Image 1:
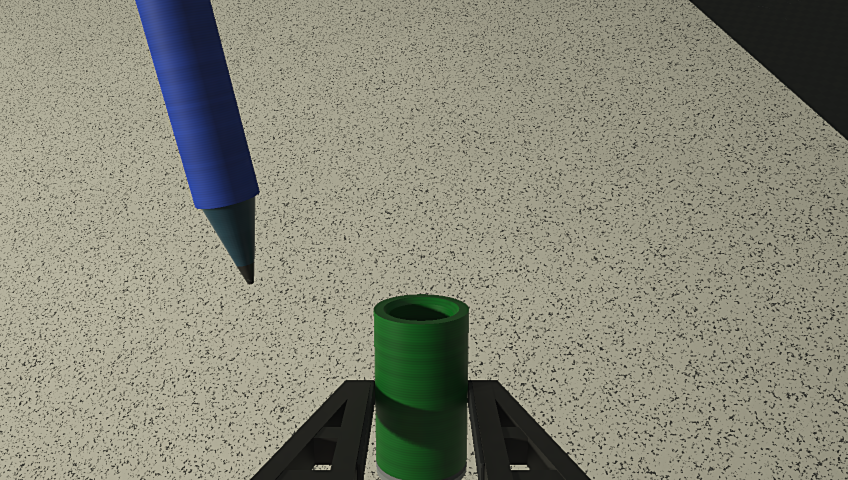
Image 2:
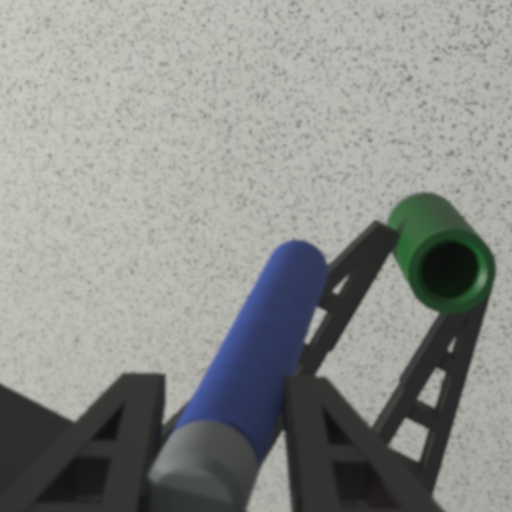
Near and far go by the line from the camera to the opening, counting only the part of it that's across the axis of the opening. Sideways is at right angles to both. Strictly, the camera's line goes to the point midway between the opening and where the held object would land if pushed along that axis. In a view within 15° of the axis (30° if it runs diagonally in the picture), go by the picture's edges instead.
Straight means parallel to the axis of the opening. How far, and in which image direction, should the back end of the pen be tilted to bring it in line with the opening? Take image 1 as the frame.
11° to the right
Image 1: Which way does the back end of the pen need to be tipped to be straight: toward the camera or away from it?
The back end needs to be tipped away from the camera.
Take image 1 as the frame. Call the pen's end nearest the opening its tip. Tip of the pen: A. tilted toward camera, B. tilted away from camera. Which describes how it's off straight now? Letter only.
B
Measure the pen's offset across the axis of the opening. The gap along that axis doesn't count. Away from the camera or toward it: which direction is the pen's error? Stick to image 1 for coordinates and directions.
Toward the camera.
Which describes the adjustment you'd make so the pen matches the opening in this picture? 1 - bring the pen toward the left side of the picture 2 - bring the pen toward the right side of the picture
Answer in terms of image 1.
2
